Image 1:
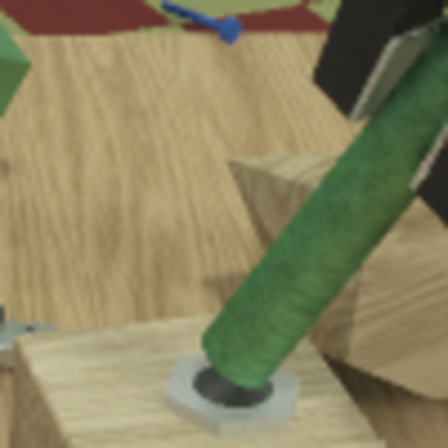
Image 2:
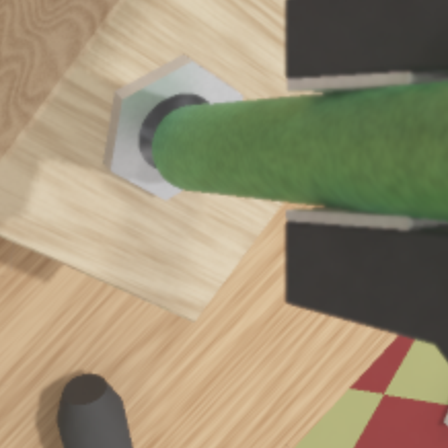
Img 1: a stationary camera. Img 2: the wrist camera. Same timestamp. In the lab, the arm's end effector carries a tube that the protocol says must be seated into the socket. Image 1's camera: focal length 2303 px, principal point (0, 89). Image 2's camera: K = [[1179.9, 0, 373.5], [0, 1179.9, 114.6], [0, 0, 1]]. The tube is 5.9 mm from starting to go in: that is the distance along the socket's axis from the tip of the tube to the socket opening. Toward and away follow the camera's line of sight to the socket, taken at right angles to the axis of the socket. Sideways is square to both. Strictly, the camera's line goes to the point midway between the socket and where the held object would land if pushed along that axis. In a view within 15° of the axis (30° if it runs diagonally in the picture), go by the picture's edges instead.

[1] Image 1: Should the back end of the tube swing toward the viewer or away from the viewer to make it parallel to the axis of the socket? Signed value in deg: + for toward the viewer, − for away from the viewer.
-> -8
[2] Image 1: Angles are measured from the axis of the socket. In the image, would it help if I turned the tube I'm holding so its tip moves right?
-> Yes
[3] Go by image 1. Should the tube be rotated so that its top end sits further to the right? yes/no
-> no
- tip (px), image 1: (235, 356)
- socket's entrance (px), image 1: (232, 385)
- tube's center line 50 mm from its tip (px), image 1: (394, 156)
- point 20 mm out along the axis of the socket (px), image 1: (241, 285)
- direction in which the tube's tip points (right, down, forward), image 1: [-0.46, 0.71, 0.53]
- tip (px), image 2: (194, 148)
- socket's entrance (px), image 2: (178, 132)
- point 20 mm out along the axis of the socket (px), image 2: (236, 188)
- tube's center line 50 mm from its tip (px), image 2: (320, 149)
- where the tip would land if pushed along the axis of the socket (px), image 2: (178, 132)
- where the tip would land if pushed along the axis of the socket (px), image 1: (233, 385)
